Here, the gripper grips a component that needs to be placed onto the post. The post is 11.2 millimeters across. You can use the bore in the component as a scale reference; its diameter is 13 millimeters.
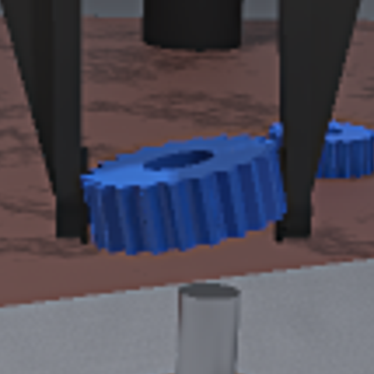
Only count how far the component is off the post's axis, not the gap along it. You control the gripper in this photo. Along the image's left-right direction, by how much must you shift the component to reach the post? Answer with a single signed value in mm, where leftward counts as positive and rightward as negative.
-4.1 mm
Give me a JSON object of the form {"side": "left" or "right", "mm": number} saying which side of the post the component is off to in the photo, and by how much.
{"side": "left", "mm": 4.1}
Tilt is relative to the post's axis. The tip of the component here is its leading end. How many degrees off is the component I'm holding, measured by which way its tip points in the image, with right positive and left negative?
12.7°
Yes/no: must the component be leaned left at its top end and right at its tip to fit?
no
